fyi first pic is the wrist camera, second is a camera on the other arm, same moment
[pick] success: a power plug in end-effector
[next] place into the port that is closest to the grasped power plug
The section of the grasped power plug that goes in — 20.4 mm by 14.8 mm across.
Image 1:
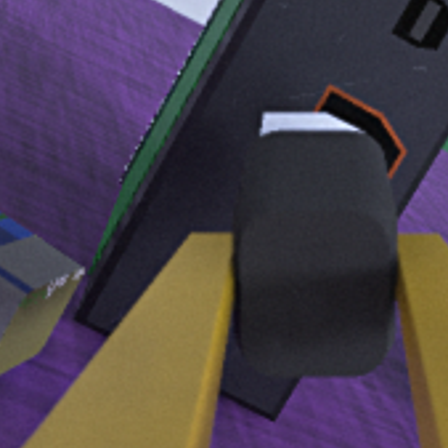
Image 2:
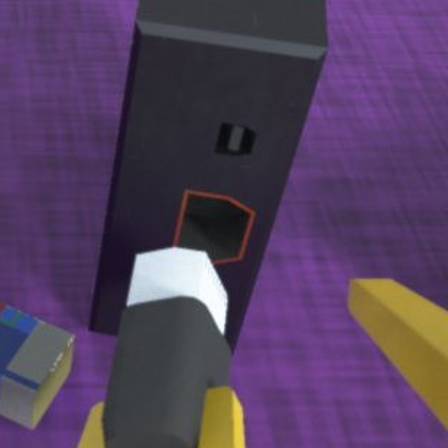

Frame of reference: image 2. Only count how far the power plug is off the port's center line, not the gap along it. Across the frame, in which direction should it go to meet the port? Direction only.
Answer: right
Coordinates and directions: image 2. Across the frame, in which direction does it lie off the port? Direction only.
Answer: left
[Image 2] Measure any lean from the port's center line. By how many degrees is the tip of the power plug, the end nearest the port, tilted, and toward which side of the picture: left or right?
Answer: 2.2° to the right
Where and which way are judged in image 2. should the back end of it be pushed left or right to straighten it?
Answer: right
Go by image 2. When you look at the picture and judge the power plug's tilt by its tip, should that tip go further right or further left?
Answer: The tip should go further left.
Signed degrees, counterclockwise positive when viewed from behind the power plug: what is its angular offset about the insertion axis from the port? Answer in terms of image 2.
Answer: +30.0
